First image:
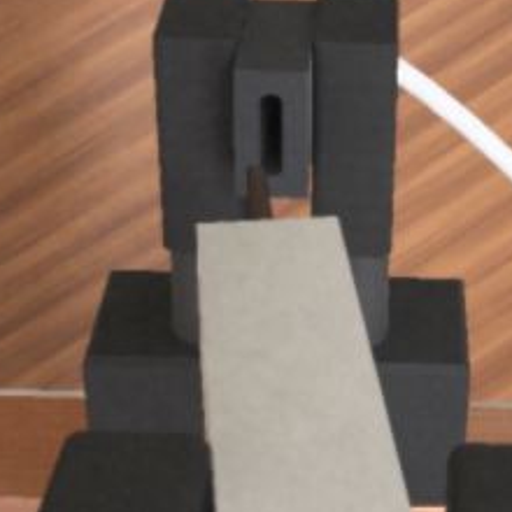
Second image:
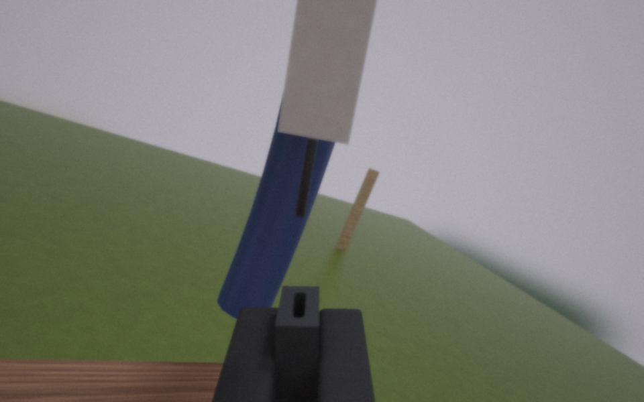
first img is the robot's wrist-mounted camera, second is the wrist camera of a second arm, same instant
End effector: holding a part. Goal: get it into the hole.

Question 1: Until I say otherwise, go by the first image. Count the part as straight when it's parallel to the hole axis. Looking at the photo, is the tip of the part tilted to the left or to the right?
To the left.
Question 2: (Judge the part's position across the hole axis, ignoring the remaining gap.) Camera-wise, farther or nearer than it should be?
Nearer
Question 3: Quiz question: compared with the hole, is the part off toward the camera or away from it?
Toward it
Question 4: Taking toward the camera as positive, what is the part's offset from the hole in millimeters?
2.0 mm
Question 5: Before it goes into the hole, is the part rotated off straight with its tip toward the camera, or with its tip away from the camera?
It's rotated with its tip away from the camera.
